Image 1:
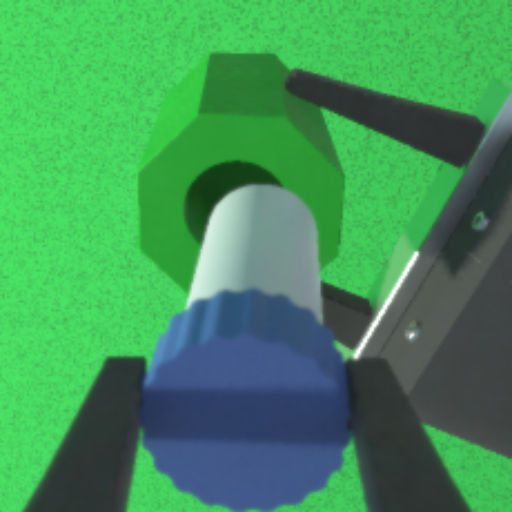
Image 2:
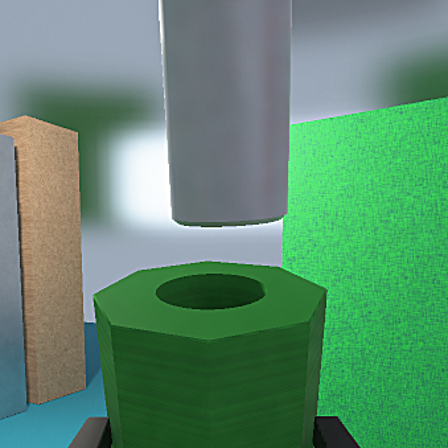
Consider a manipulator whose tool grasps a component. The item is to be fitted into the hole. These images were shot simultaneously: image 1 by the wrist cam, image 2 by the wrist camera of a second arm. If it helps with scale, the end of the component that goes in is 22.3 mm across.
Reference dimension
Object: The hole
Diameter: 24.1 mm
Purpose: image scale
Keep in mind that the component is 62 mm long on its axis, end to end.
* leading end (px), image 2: (228, 220)
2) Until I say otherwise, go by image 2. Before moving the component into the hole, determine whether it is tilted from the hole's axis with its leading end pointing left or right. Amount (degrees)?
right, 1.1°
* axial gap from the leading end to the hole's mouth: 0.0157 m
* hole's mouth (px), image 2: (210, 289)
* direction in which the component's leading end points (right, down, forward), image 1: [0.12, -0.34, 0.93]
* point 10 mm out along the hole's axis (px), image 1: (235, 228)
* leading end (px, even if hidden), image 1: (262, 233)
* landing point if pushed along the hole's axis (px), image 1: (260, 204)
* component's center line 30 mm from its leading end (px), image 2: (225, 44)
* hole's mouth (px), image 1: (236, 210)
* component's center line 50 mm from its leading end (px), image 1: (248, 373)
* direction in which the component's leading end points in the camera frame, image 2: [0.06, 0.95, 0.31]
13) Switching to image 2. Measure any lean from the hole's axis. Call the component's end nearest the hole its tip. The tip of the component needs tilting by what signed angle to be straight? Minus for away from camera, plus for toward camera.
-3.6°
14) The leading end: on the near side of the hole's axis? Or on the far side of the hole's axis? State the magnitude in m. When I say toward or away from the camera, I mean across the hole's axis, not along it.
near side, 0.0043 m
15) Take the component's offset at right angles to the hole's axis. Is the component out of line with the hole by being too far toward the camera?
Yes
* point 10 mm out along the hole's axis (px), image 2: (210, 244)
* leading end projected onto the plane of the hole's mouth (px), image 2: (228, 295)
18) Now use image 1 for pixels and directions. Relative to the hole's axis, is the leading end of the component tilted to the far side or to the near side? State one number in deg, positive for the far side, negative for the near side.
0.7
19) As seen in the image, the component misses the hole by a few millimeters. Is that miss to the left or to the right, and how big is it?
To the right, 5.5 mm
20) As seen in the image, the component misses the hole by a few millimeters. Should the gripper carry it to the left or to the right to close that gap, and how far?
To the left, 5.5 mm
